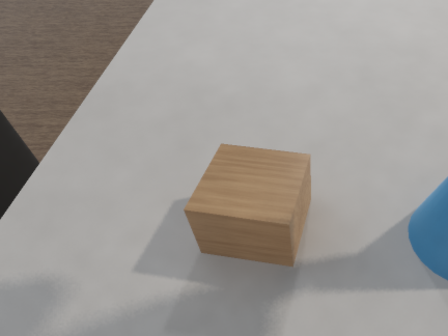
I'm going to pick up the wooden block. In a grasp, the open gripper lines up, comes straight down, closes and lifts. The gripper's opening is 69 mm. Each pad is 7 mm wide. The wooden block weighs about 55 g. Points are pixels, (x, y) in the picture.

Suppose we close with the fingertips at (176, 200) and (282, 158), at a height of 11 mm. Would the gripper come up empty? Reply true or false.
true
